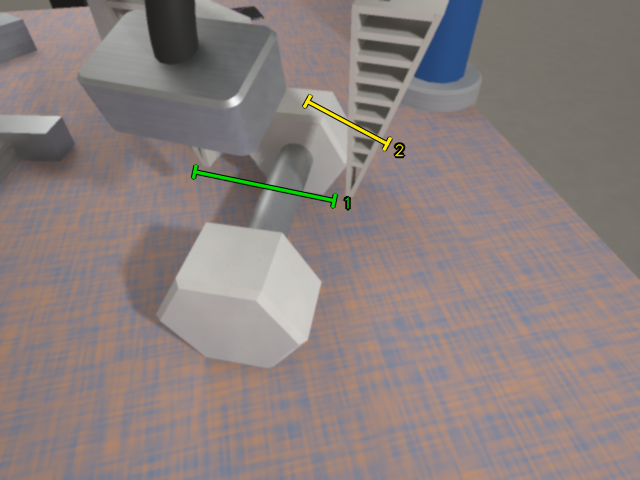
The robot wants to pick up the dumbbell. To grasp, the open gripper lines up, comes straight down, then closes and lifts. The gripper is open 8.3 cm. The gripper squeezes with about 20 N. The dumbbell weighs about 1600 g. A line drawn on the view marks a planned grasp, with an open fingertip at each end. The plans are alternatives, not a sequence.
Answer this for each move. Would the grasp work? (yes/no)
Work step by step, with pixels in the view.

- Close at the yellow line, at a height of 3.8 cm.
Open fingertips: (307, 101) and (387, 143)
Way in: clear.
The fingers overlap it by 0.5 cm from their tips.
They only catch its edge, so the first finger pushes it aside.
Answer: no

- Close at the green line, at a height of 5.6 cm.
Open fingertips: (194, 171) and (334, 200)
Way in: clear.
Between the pads: nothing. They close 1.2 cm short of it.
Answer: no
